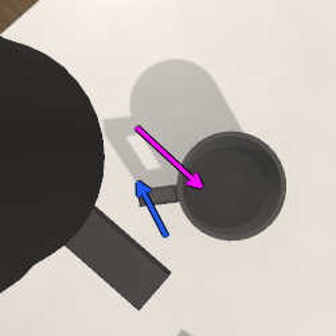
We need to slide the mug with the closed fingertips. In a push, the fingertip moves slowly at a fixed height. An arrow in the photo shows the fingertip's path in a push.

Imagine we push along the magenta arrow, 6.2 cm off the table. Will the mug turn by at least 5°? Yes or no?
Yes
